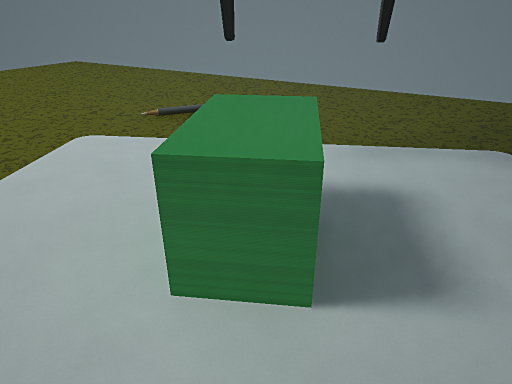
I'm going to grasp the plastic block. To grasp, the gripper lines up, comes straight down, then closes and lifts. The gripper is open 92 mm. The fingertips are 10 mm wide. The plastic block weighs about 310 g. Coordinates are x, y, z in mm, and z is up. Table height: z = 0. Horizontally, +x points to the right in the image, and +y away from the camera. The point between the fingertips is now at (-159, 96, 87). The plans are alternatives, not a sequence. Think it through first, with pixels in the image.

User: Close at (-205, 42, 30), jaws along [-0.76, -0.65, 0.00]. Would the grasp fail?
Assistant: Open fingertips: (156, 176) and (285, 138)
Their height above the table: 30 mm
Way in: clear.
The fingers overlap it by 33 mm from their tips.
They meet a corner or a slope.
That's too steep for friction to hold.
Answer: Yes

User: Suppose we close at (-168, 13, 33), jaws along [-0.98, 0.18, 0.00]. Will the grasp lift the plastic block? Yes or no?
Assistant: Open fingertips: (210, 164) and (391, 176)
Their height above the table: 33 mm
Way in: a finger hits the plastic block at (204, 110).
Answer: No

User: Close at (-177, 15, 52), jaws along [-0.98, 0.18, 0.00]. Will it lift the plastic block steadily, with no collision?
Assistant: Open fingertips: (190, 128) and (377, 138)
Their height above the table: 52 mm
Way in: clear.
The fingers overlap it by 11 mm from their tips.
Width at the pads: 57 mm
Once gripped, the pads press on it head-on.
Weight: about 310 g
Center of mass: (254, 181), 15 mm horizontally from the middle of where it's gripped
The pads can hold that.
Answer: Yes

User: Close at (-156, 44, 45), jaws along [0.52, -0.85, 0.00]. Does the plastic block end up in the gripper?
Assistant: Open fingertips: (269, 112) and (375, 154)
Their height above the table: 45 mm
Way in: clear.
The fingers overlap it by 18 mm from their tips.
They meet a corner or a slope.
That's too steep for friction to hold.
Answer: No.

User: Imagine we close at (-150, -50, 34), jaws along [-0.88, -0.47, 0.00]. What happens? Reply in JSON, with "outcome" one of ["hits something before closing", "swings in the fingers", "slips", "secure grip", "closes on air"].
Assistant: Open fingertips: (252, 280) and (454, 208)
Their height above the table: 34 mm
Way in: clear.
Between the pads: nothing. They close 5 mm to the side of it.
Answer: {"outcome": "closes on air"}

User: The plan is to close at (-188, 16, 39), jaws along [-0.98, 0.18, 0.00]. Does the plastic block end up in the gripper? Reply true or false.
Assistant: Open fingertips: (172, 152) and (351, 163)
Their height above the table: 39 mm
Way in: clear.
The fingers overlap it by 24 mm from their tips.
Width at the pads: 58 mm
Once gripped, the pads press on it head-on.
Weight: about 310 g
Center of mass: (254, 181), 13 mm horizontally from the middle of where it's gripped
The pads can hold that.
Answer: true

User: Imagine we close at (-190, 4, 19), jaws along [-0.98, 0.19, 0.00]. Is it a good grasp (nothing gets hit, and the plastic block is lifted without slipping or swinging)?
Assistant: Open fingertips: (167, 195) and (347, 211)
Their height above the table: 19 mm
Way in: clear.
The fingers overlap it by 44 mm from their tips.
Width at the pads: 58 mm
Once gripped, the pads press on it head-on.
Weight: about 310 g
Center of mass: (254, 181), 1 mm horizontally from the middle of where it's gripped
The pads can hold that.
Answer: Yes

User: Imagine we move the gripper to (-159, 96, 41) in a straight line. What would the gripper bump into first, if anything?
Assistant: Path of the gripper's tip: (302, 41) to (299, 112)
Height above the table: 87 mm to 41 mm
Nothing is in the way.
Answer: Nothing
